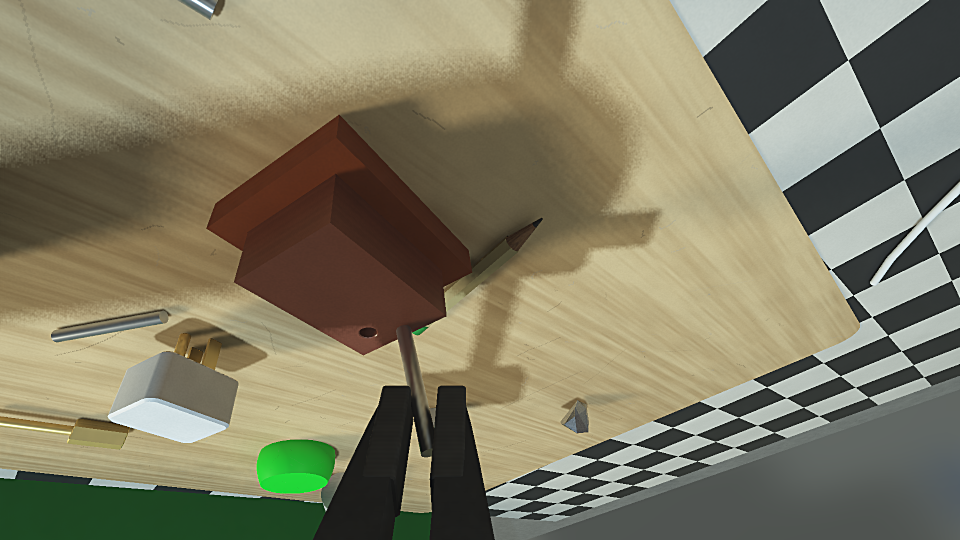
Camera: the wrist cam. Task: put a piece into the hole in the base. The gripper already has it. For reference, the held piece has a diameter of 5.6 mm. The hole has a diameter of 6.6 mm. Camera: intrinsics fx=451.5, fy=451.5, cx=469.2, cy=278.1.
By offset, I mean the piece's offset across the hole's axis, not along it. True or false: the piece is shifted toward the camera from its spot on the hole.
True

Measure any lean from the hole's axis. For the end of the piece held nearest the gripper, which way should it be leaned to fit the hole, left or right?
left

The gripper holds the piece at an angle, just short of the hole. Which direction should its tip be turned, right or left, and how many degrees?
Right, 8 degrees

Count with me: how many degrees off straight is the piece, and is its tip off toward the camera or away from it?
4 degrees, away from the camera.

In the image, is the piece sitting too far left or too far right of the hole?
Right
